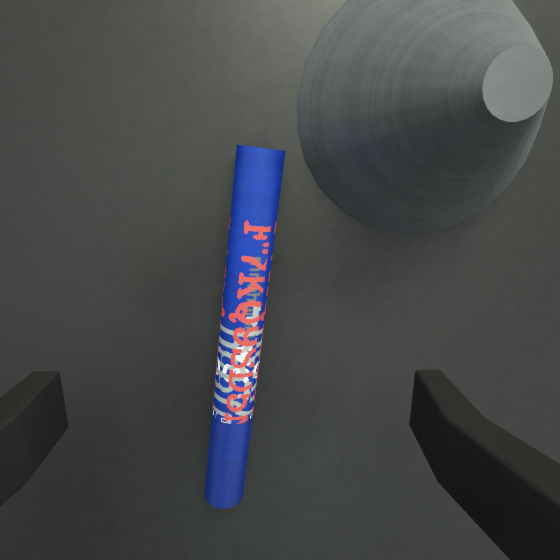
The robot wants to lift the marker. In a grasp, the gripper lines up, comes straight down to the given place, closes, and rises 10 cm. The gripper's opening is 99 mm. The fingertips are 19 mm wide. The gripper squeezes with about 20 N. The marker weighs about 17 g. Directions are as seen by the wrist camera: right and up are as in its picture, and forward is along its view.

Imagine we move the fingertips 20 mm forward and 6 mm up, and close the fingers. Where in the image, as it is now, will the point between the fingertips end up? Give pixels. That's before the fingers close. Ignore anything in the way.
(244, 364)

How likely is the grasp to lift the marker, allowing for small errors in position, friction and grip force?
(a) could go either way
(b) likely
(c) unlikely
c
